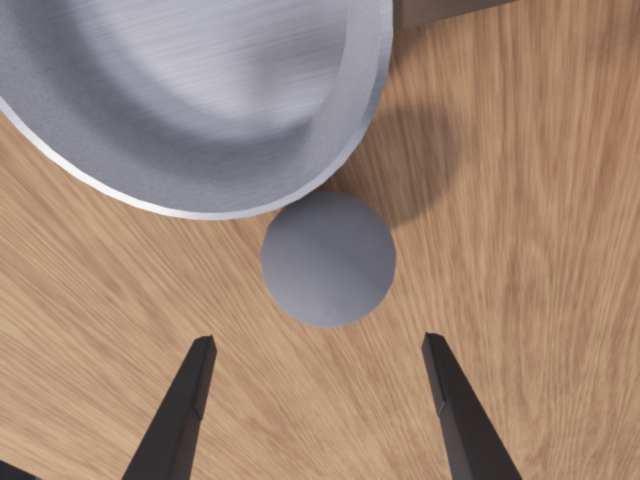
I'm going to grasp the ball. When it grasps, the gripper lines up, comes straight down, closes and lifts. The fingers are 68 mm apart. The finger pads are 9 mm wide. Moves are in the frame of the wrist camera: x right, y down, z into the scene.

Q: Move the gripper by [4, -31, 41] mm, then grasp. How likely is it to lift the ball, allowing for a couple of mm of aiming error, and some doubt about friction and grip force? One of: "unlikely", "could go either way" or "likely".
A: likely

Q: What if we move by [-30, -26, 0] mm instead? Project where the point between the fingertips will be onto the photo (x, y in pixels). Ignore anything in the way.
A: [228, 261]

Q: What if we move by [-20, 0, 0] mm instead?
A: [258, 341]

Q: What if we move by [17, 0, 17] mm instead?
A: [364, 330]

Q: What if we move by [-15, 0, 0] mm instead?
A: [273, 341]
